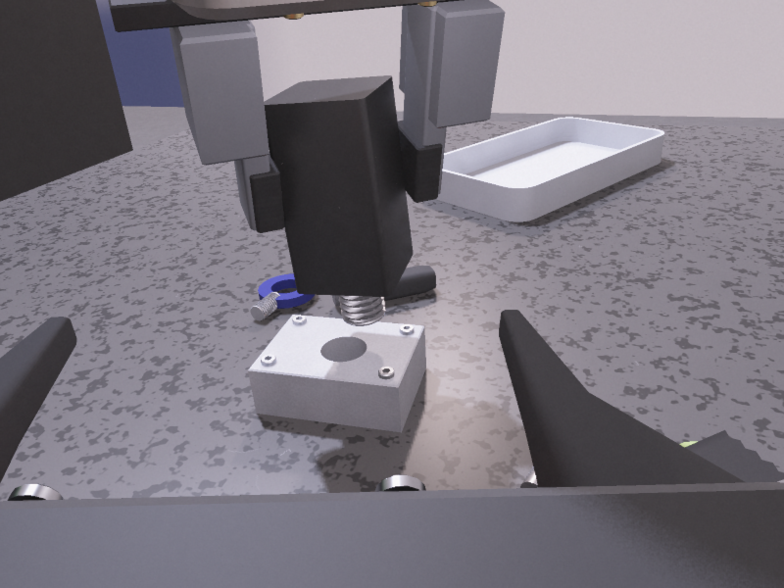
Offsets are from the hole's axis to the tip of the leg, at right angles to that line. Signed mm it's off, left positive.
-8.4 mm
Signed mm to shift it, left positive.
8.4 mm
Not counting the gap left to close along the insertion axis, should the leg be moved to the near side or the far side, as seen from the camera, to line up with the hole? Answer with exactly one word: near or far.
near
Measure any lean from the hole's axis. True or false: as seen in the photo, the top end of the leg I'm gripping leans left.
True
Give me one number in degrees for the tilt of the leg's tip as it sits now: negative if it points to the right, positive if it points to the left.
-3°
